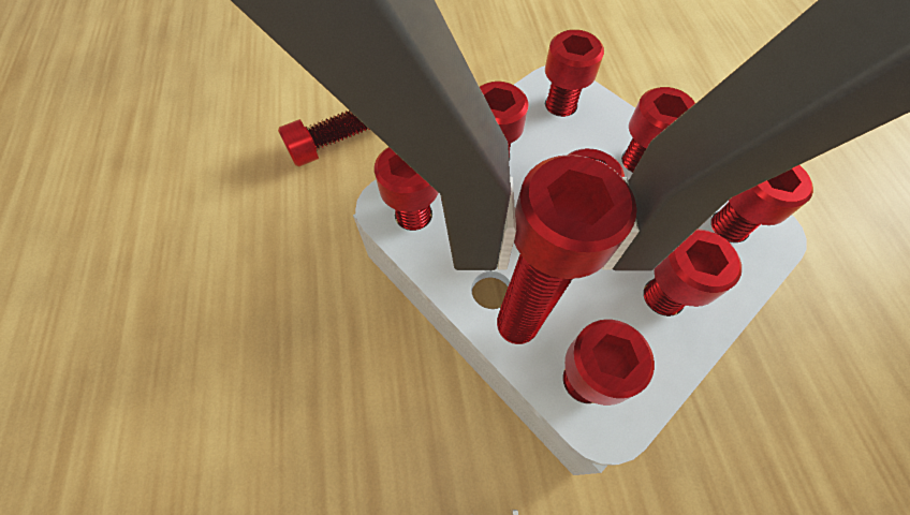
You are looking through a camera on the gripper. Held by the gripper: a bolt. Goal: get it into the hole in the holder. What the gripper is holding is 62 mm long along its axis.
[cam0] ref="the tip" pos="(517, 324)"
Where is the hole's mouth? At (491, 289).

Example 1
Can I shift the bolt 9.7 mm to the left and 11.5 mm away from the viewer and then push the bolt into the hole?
Yes. It's already straight, so go ahead.
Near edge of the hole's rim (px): (486, 308)
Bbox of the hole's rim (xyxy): [471, 271, 512, 309]
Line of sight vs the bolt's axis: 21°
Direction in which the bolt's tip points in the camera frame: [-0.04, 0.45, 0.89]
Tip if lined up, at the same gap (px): (493, 280)
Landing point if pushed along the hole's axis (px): (513, 332)
